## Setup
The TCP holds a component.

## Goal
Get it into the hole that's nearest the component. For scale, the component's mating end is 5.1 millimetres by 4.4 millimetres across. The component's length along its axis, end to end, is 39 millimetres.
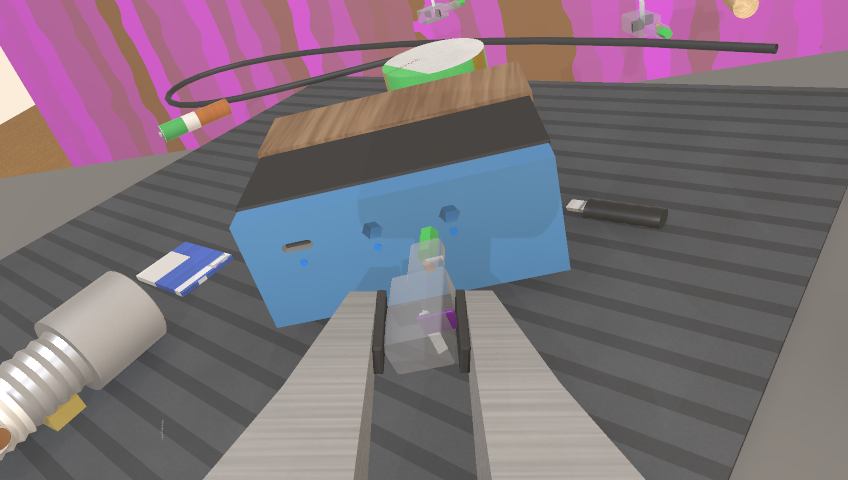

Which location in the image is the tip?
(429, 233)
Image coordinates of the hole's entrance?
(449, 213)
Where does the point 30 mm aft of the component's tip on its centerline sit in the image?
(421, 322)
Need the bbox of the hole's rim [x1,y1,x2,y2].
[439, 204, 459, 222]
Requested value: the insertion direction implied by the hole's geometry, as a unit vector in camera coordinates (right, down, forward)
[-0.01, -0.54, 0.84]
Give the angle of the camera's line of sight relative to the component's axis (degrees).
39°
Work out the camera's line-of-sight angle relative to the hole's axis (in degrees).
30°
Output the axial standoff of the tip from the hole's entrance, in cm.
0.80 cm
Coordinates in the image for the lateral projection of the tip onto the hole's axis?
(451, 230)
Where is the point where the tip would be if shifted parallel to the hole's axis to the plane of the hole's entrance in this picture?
(428, 217)
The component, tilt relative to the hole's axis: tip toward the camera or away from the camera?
Toward
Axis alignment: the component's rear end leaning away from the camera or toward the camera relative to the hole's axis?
Away
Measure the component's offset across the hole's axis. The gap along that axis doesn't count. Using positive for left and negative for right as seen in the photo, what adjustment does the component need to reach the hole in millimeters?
-5.5 mm
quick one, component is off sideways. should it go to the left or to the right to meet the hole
to the right
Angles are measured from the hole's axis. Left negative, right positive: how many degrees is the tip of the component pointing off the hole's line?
5°
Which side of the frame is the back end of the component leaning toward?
Left
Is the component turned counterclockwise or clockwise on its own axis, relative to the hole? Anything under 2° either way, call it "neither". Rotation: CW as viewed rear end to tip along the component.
Counterclockwise
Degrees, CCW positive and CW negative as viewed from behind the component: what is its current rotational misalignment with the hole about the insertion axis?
7°
